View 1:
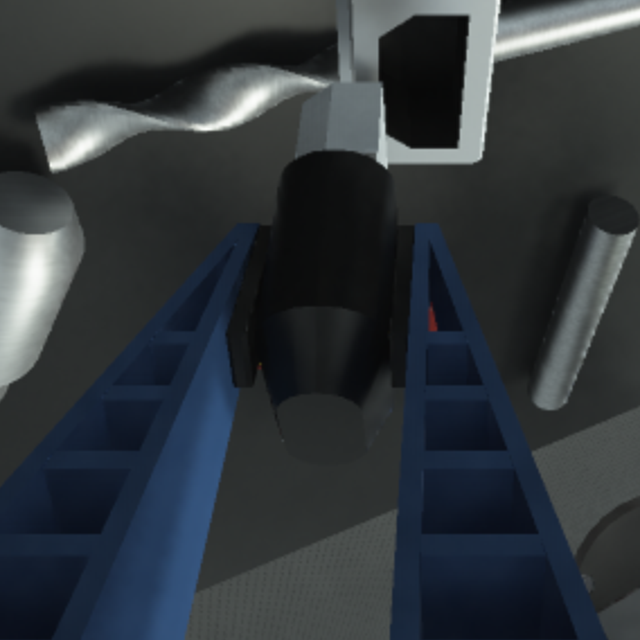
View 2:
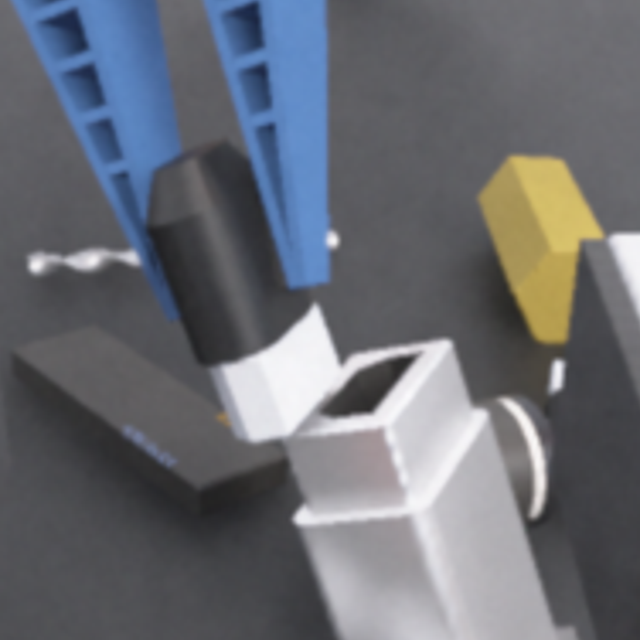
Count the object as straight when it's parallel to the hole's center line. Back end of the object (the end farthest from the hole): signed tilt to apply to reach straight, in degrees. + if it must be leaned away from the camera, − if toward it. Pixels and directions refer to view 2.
-2°
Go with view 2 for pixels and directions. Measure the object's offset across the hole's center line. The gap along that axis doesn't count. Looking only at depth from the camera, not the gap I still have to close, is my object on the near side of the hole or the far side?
It's on the near side.
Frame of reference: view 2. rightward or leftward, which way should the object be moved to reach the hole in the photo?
rightward
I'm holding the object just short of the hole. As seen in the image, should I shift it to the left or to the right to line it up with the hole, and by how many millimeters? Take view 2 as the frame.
To the right, 11.7 mm
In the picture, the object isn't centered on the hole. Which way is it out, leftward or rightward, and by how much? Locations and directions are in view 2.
Leftward, 11.7 mm
